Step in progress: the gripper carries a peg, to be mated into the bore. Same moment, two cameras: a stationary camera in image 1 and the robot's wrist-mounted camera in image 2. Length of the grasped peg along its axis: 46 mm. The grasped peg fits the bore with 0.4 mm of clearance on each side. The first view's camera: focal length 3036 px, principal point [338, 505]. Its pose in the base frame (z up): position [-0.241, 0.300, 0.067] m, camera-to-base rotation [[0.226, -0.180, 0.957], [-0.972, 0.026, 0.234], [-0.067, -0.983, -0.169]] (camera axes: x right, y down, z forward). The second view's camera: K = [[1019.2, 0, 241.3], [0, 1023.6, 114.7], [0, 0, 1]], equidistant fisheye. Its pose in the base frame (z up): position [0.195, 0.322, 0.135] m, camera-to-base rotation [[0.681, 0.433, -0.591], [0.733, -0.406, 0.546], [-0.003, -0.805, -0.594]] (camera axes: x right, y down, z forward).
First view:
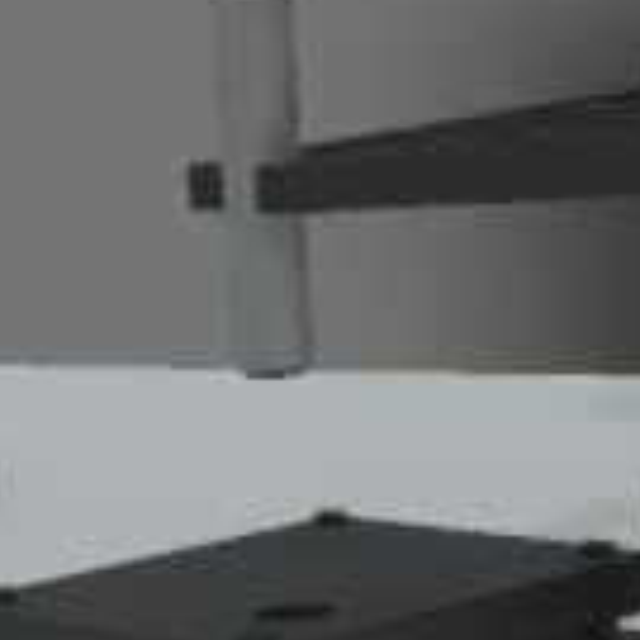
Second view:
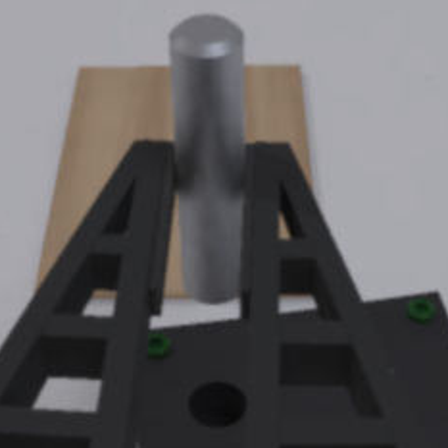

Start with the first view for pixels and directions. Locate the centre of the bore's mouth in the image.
[294, 612]

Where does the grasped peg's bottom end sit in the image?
[275, 375]

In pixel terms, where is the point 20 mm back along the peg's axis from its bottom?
[264, 209]

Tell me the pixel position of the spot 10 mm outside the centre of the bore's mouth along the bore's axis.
[288, 532]

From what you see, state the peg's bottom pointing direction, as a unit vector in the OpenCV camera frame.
[0.06, 0.98, 0.17]

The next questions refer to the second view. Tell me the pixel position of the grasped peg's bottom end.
[214, 287]

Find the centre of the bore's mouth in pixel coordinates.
[217, 404]

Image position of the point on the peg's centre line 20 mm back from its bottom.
[210, 189]

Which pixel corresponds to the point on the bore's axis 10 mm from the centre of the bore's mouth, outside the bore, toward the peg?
[216, 368]

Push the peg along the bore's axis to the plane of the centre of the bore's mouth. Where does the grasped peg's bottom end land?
[217, 403]

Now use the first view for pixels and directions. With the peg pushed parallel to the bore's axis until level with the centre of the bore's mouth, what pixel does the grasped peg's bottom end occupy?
[292, 612]

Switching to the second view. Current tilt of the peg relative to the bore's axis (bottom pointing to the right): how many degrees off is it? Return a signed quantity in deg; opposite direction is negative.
0.1

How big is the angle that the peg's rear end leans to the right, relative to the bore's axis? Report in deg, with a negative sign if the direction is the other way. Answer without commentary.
-0.1

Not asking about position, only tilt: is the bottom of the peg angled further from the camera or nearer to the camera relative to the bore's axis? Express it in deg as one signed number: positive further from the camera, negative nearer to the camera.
0.3

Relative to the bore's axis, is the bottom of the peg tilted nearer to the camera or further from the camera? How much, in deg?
0.3° further
